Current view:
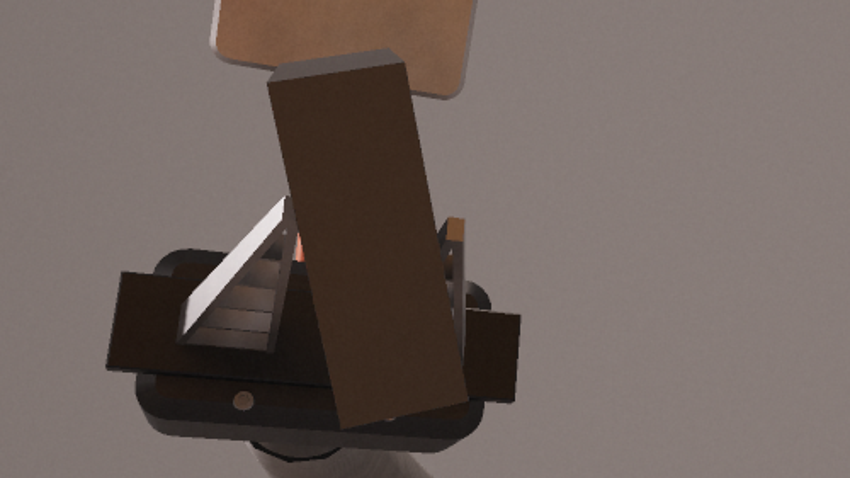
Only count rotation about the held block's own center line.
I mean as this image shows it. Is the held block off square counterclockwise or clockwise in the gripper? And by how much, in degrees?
counterclockwise, 19°
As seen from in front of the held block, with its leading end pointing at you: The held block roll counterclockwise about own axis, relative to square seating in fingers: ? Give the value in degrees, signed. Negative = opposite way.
19
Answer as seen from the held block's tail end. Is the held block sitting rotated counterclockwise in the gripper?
no
